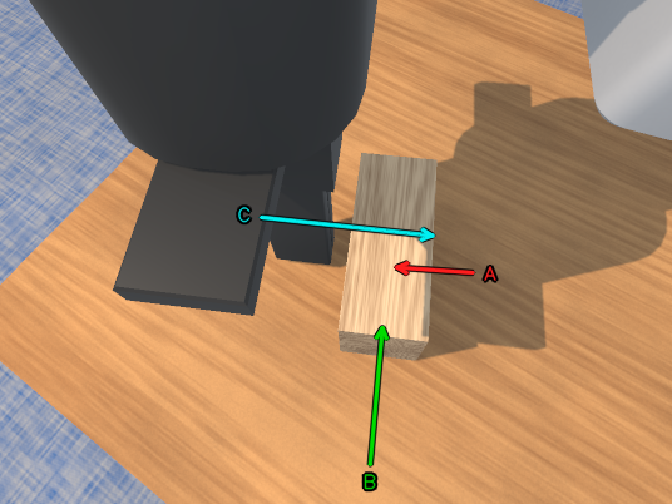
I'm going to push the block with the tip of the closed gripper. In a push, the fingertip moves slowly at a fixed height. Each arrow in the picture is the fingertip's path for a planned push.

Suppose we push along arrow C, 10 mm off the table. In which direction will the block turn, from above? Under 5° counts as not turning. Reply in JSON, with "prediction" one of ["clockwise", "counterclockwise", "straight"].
{"prediction": "clockwise"}
